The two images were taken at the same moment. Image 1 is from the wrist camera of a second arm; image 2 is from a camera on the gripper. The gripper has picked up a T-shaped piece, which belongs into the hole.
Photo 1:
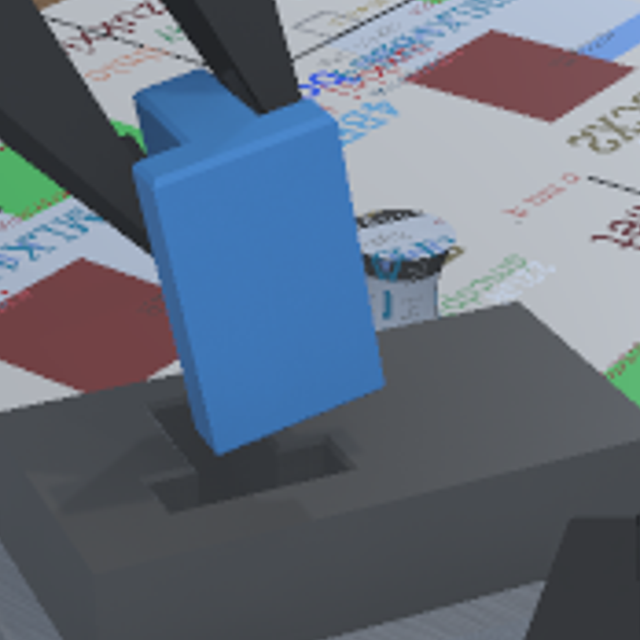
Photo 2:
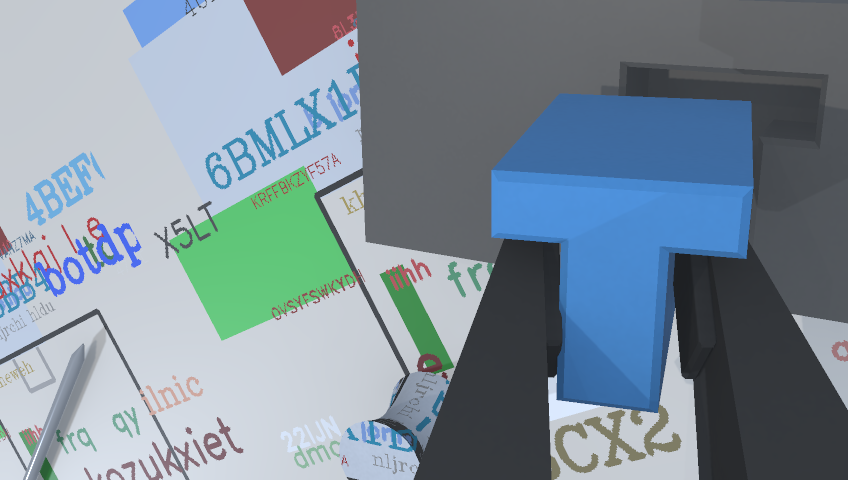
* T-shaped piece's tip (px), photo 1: (264, 382)
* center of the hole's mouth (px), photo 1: (223, 441)
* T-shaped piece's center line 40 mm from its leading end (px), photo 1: (208, 124)
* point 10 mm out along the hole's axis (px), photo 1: (222, 378)
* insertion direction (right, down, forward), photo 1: [-0.03, 0.82, 0.57]
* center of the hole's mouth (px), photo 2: (711, 166)
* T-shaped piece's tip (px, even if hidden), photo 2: (647, 185)
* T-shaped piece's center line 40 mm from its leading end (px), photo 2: (613, 293)
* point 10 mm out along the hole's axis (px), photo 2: (693, 184)
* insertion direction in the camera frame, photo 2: [0.47, -0.30, 0.83]
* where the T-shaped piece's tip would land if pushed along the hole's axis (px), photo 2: (661, 173)
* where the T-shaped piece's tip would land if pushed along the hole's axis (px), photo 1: (265, 424)

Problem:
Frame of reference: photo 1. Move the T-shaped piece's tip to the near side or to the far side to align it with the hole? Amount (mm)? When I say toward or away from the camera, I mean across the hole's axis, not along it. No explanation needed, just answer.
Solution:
near side, 4.4 mm

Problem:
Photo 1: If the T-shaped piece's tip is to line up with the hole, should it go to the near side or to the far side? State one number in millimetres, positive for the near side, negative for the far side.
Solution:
4.4

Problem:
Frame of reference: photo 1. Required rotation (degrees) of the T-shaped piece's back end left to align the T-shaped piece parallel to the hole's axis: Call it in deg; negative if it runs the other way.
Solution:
-10

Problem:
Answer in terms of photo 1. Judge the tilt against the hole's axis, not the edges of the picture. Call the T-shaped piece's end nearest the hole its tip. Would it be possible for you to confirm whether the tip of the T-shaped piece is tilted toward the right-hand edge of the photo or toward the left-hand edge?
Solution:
It is tilted toward the right-hand edge.

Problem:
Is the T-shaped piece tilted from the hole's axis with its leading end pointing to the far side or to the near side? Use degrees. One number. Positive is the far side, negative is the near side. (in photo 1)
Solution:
4

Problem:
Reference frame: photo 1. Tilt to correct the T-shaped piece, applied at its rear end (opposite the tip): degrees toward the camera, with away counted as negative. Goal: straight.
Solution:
-4°

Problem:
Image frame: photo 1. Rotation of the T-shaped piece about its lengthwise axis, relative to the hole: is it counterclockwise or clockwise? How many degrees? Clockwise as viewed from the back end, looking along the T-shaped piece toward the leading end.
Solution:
0 degrees

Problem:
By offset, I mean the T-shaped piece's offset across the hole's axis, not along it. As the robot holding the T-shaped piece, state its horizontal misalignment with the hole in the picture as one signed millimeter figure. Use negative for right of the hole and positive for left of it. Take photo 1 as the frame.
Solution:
-5.7 mm

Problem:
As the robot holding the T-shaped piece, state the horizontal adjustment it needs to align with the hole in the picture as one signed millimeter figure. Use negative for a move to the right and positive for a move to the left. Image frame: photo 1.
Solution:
+5.7 mm

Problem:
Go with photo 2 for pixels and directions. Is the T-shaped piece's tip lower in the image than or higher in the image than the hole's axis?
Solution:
lower

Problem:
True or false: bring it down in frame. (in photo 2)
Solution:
False
